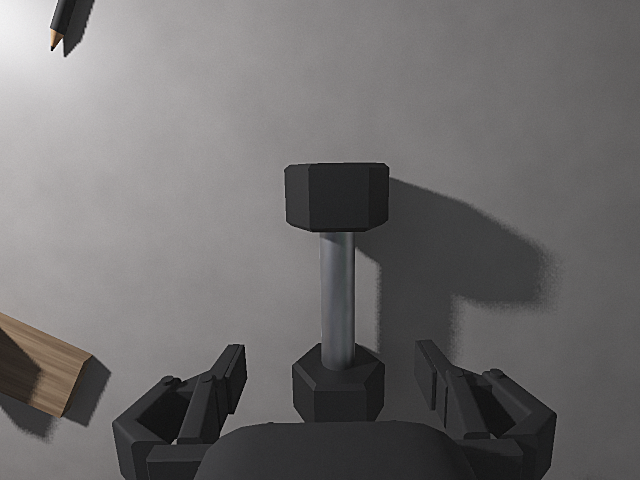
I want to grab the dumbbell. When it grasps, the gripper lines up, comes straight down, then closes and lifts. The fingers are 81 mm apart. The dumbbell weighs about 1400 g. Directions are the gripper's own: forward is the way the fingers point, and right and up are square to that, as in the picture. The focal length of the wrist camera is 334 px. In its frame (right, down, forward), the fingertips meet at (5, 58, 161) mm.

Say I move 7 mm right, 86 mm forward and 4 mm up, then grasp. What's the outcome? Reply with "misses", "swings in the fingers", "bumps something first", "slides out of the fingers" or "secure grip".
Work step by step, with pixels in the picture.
Open fingertips: (282, 291) and (393, 288)
Their height above the table: 17 mm
Way in: clear.
The fingers overlap it by 24 mm from their tips.
Width at the pads: 23 mm
Once gripped, the pads press on it head-on.
Weight: about 1400 g
Center of mass: (337, 296), 0 mm horizontally from the middle of where it's gripped
The pads can hold that.
Answer: secure grip
